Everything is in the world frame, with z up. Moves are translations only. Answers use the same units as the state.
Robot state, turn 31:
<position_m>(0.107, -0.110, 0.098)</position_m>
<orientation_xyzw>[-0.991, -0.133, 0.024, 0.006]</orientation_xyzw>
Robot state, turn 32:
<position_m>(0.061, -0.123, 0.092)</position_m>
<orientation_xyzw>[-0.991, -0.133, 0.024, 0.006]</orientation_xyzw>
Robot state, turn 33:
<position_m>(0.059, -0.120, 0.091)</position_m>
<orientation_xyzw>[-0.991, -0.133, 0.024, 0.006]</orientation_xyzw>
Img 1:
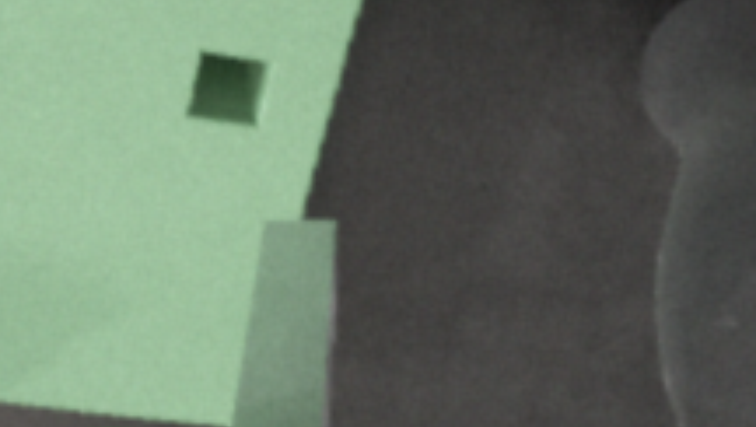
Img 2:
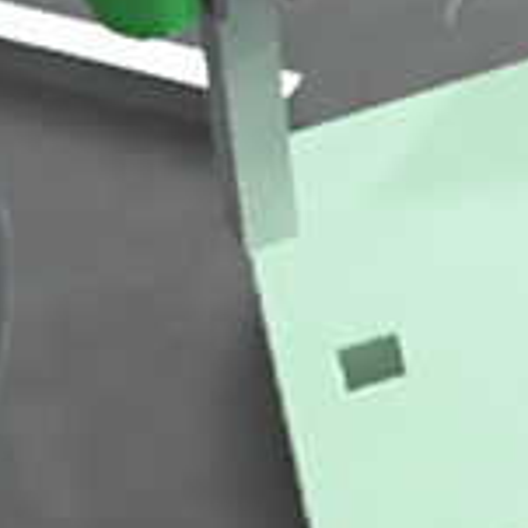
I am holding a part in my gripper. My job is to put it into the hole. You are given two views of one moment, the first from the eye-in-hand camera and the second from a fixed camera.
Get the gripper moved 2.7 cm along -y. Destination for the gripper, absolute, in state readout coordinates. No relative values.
(0.059, -0.147, 0.091)
